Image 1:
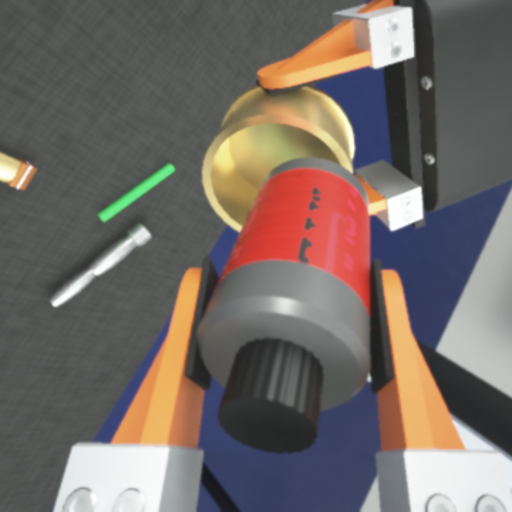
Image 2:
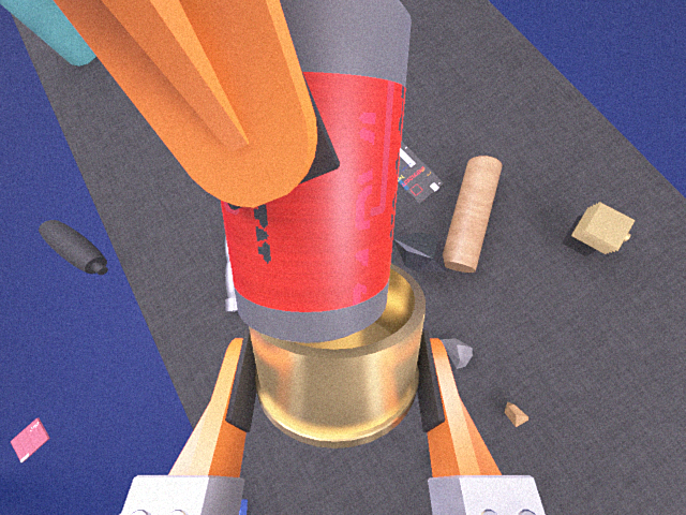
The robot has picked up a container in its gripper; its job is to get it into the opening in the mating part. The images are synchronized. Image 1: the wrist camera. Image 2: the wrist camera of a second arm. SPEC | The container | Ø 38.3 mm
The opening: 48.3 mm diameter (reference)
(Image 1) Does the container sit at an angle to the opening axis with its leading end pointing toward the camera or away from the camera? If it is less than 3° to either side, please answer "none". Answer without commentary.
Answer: none
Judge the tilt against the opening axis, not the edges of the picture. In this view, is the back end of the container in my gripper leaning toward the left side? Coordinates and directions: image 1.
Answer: Yes
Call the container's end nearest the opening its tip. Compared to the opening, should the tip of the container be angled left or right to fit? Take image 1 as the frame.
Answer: Left.
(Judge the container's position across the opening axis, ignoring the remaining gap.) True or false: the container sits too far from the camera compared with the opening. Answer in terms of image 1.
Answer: True
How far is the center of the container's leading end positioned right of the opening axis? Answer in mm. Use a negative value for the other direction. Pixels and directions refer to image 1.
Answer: 13.5
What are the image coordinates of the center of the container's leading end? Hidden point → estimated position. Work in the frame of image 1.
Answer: [313, 203]
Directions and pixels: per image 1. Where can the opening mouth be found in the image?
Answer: [277, 185]
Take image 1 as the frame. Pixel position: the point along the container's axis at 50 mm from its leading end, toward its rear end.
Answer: [288, 323]
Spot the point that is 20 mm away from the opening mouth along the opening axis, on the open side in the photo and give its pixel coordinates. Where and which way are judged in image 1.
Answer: [269, 219]
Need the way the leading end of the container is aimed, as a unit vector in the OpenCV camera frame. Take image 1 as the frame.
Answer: [0.15, -0.50, 0.85]
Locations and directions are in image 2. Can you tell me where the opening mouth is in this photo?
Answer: [336, 291]
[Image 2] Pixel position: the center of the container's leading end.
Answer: [313, 300]
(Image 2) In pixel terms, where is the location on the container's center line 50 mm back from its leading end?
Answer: [307, 82]
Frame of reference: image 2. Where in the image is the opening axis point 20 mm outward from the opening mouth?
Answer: [335, 232]
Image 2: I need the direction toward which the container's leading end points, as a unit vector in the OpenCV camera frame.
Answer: [-0.01, 0.92, 0.40]
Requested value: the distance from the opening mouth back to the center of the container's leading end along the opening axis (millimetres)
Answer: 5.8 mm
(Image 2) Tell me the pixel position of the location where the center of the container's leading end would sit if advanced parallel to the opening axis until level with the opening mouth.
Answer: [314, 317]
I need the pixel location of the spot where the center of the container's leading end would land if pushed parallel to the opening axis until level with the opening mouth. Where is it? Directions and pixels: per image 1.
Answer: [313, 194]
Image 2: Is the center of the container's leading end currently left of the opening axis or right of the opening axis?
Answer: Left
